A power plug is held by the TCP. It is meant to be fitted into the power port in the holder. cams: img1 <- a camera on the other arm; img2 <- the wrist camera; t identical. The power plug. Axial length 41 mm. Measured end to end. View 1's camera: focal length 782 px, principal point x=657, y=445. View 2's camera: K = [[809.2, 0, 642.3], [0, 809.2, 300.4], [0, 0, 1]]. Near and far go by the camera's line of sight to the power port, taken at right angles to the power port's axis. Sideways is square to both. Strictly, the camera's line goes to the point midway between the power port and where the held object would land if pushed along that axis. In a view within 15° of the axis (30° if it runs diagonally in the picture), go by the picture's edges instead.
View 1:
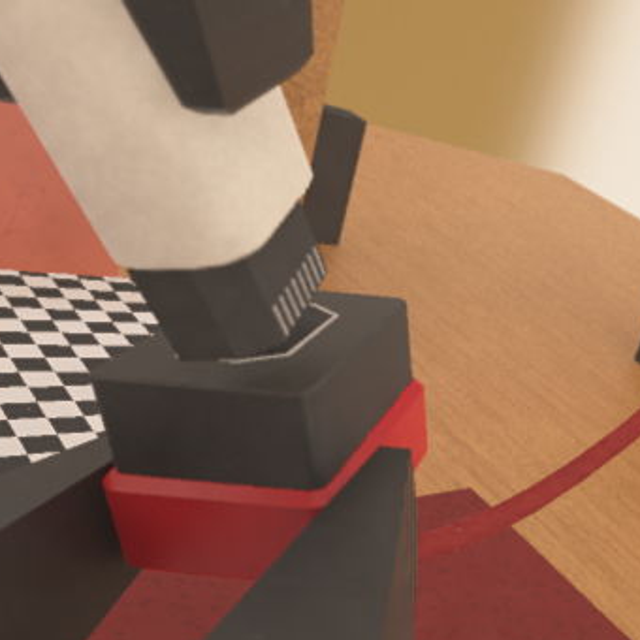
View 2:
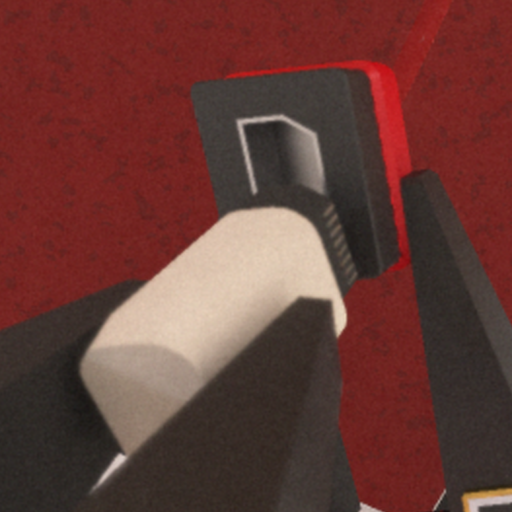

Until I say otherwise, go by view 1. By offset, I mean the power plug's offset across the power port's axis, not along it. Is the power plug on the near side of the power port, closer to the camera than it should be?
Yes
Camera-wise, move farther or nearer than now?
Farther
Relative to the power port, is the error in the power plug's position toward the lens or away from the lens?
Toward the lens
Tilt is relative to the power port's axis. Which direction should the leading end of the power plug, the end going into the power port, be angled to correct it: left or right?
left
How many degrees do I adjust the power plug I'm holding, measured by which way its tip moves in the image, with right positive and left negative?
-13.5°
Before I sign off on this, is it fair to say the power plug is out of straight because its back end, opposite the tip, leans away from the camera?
No
